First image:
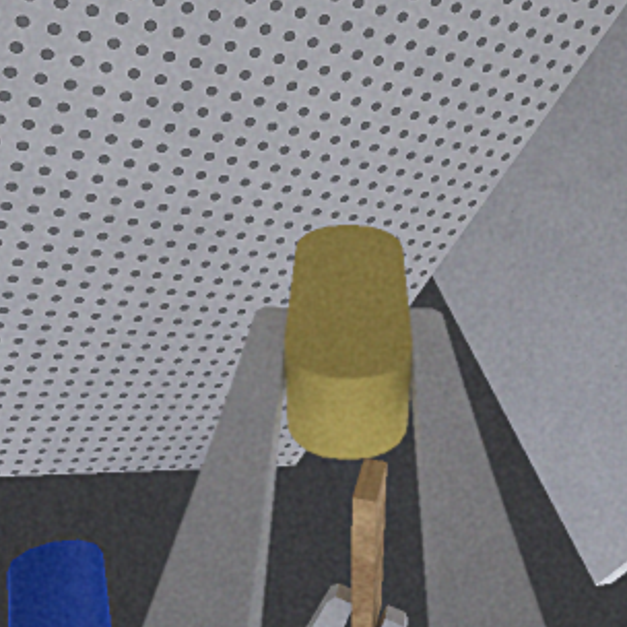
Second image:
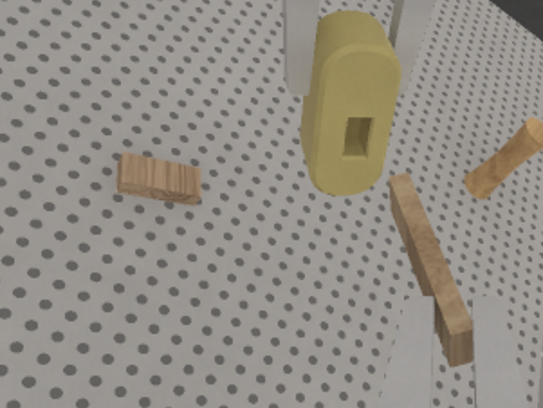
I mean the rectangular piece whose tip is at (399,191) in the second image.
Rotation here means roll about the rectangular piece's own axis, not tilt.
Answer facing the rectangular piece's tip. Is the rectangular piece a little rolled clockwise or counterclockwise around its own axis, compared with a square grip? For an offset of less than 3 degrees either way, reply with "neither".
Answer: neither

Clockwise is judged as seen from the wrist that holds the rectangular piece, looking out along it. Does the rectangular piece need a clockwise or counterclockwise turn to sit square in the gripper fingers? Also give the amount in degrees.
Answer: counterclockwise, 1 degree

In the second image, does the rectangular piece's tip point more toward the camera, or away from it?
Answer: away
